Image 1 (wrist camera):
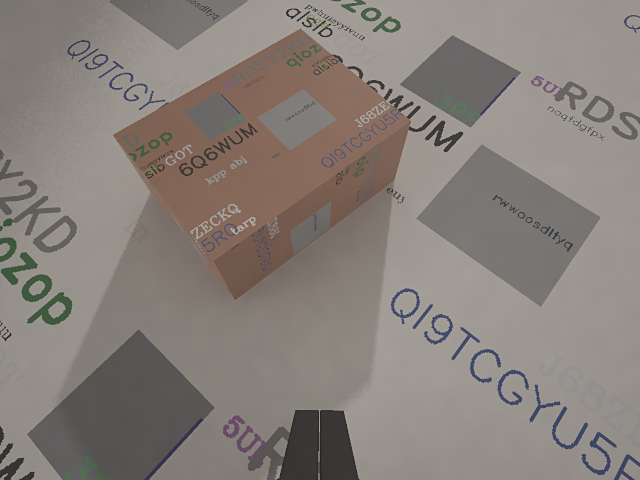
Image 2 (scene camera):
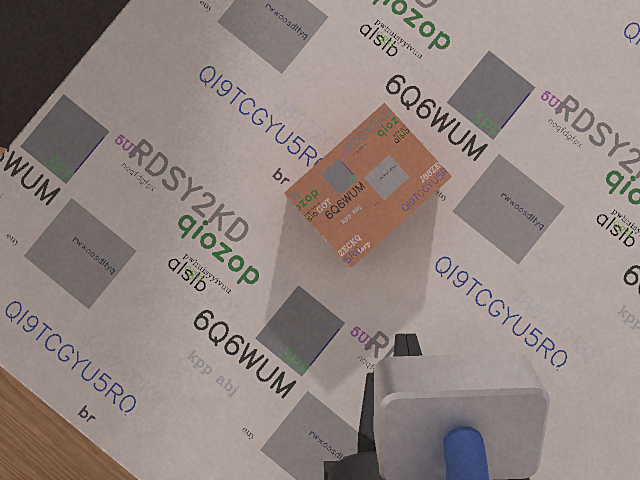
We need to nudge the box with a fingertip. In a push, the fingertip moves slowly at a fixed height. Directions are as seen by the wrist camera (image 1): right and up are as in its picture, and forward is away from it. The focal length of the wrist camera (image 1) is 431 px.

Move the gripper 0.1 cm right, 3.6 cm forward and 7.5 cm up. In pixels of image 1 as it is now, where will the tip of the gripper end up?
[321, 165]

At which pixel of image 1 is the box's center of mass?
[268, 160]

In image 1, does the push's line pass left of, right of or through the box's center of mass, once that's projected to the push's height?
Right of it

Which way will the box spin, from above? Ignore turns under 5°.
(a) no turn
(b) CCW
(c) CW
b
